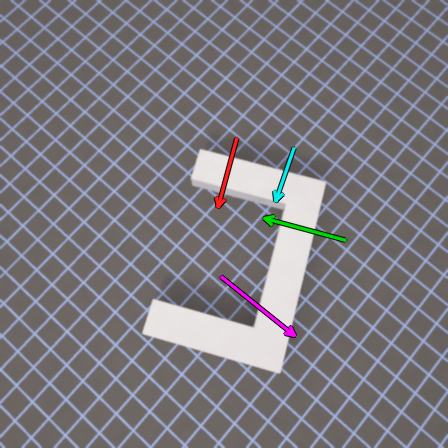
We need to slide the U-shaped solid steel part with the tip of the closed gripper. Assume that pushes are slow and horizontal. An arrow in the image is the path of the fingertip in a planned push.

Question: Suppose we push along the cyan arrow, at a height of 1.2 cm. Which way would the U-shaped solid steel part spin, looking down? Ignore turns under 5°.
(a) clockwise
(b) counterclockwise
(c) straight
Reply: c
